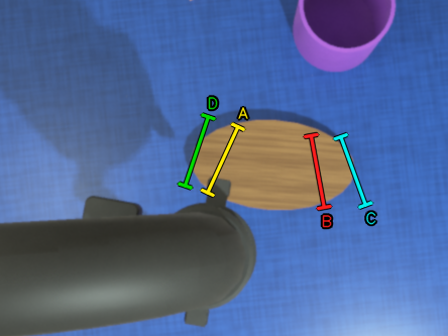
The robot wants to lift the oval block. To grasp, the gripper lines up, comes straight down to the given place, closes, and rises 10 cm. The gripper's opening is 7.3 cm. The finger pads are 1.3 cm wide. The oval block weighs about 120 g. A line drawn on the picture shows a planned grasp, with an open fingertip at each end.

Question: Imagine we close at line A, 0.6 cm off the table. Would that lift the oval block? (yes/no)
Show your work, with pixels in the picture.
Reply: Open fingertips: (207, 192) and (238, 126)
Way in: a finger hits the oval block at (245, 123).
Answer: no
